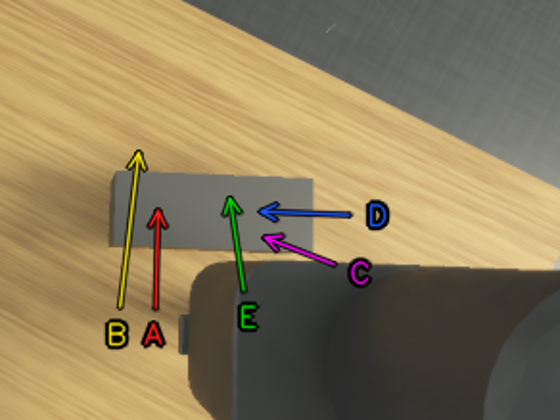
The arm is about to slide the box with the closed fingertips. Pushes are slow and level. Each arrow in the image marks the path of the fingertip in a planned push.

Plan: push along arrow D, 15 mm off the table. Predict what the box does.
It slides along with almost no turn.
